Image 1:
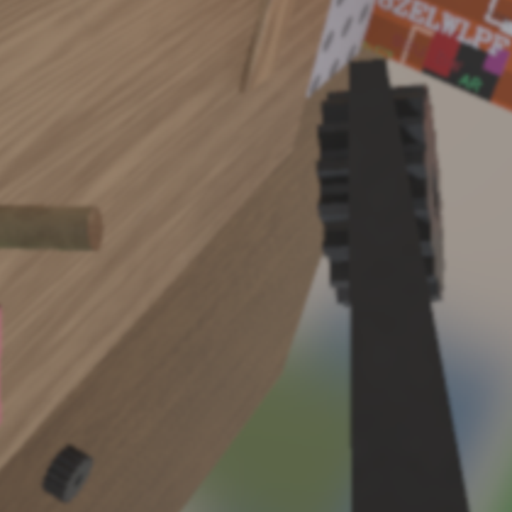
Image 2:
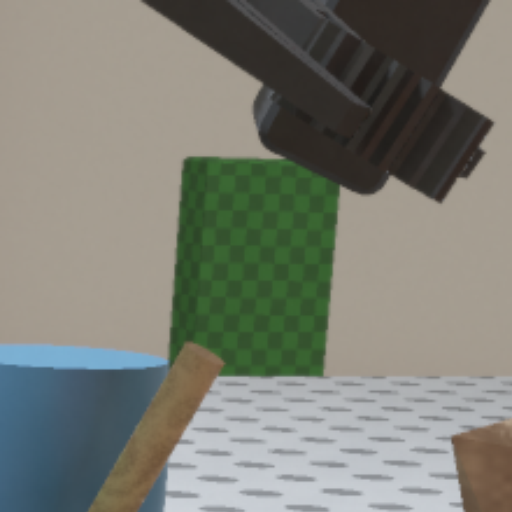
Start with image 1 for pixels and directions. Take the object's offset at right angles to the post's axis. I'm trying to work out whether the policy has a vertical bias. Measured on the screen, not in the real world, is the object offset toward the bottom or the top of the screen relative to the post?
Top
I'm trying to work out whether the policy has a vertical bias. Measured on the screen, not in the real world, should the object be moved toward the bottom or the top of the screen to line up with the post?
Bottom
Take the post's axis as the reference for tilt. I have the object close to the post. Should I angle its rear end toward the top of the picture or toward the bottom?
Bottom
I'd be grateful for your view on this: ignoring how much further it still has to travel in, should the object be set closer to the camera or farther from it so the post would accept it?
farther
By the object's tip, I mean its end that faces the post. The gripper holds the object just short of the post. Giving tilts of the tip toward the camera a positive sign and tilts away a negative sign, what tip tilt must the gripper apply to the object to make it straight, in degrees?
+4°
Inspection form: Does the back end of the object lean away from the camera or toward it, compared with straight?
The back end leans 4° toward the camera.
